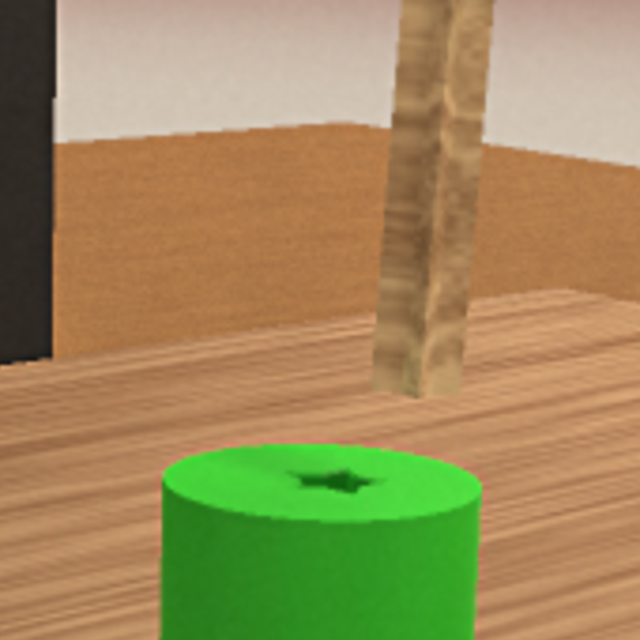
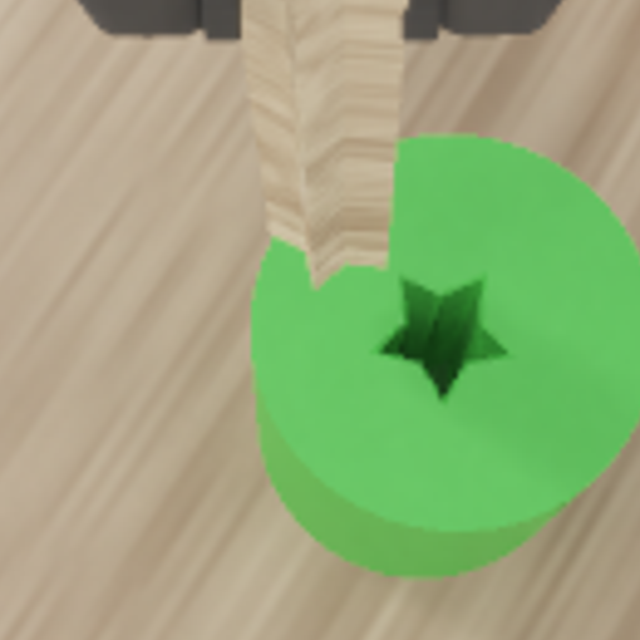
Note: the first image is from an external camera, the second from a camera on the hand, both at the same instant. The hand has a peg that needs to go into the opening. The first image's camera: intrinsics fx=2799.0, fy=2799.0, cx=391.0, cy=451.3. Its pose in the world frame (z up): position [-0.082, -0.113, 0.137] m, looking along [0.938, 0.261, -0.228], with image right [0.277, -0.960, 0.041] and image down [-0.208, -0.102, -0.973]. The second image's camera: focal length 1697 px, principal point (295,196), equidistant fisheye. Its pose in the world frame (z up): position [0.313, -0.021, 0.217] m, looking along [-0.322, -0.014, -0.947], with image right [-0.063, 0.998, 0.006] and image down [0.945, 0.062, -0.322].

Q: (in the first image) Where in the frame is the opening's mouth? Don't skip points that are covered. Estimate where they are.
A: (333,480)

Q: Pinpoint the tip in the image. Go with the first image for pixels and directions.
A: (413,389)

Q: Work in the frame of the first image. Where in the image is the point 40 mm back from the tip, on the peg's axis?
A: (439,82)

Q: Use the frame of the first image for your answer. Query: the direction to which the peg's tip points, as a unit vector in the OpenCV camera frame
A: [-0.08, 0.97, 0.22]

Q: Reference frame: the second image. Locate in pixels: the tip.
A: (333,232)

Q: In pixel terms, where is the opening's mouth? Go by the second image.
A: (443,331)

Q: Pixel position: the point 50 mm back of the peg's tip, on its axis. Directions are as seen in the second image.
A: (328,22)

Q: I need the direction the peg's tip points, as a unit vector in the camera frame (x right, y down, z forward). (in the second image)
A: [0.03, 0.31, 0.95]

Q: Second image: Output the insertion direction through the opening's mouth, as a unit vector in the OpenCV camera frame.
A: [-0.01, 0.32, 0.95]

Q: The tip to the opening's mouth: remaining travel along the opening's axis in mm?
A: 14.7 mm

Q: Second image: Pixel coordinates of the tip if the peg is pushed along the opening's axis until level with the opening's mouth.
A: (330,274)

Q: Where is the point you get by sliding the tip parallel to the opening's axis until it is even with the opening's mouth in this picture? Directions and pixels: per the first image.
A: (409,499)

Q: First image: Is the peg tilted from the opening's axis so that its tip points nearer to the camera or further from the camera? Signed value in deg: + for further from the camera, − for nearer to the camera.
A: 0

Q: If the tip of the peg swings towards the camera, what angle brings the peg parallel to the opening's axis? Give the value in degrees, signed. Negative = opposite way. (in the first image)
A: 0

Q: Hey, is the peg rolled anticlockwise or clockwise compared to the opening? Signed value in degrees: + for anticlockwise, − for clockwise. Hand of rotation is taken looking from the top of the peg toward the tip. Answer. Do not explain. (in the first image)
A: -17

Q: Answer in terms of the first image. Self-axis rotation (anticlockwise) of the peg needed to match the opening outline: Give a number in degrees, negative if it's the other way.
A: 17

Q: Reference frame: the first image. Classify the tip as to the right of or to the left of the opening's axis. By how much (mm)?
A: right, 10.2 mm

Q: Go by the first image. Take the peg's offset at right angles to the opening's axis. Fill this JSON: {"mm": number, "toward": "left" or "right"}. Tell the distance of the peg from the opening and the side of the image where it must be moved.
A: {"mm": 10.2, "toward": "left"}

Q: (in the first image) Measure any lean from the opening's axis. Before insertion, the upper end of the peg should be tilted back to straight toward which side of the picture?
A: Left

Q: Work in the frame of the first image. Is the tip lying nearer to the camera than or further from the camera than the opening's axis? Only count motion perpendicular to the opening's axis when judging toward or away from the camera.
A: nearer
